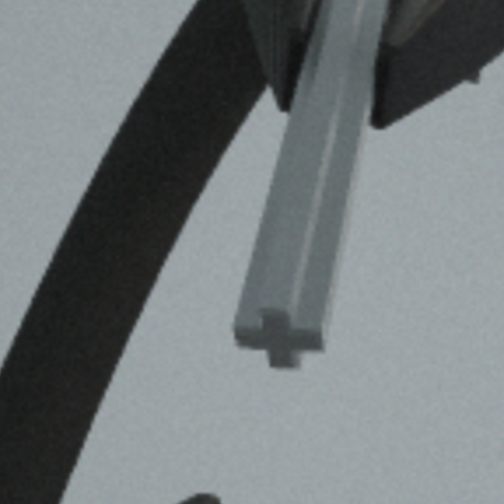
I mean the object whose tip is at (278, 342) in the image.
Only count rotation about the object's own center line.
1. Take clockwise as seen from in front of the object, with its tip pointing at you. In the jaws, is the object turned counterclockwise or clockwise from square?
Counterclockwise
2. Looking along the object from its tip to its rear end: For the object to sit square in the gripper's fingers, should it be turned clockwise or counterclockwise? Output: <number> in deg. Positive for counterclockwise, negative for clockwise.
-10.7
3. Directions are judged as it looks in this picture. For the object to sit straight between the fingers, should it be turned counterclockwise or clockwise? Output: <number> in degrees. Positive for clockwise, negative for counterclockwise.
+10.7
